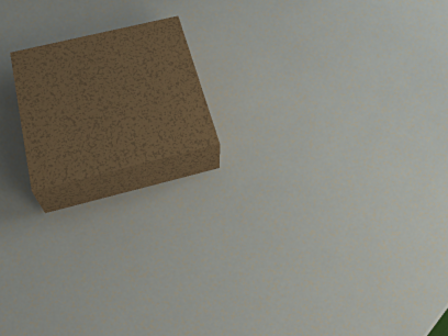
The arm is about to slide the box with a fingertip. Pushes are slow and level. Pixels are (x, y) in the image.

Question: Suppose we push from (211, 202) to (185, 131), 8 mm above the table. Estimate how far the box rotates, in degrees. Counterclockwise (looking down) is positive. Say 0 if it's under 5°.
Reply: 17
